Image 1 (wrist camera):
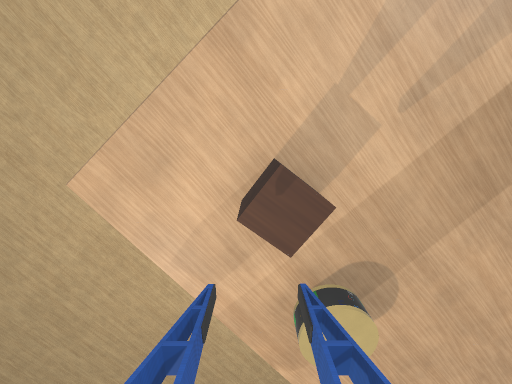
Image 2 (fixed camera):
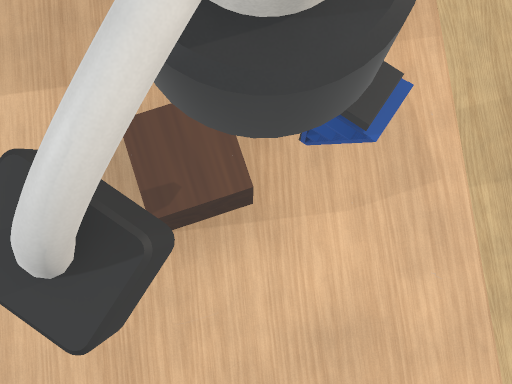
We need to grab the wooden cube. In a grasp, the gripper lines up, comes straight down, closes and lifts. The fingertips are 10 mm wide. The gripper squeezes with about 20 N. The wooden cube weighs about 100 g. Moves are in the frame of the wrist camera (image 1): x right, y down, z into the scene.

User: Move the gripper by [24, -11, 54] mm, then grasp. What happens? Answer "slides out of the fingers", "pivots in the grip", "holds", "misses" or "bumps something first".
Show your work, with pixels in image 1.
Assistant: Open fingertips: [256, 246] and [311, 246]
Their height above the table: 43 mm
Way in: clear.
The fingers overlap it by 12 mm from their tips.
They meet a corner or a slope.
That's too steep for friction to hold.
Answer: slides out of the fingers
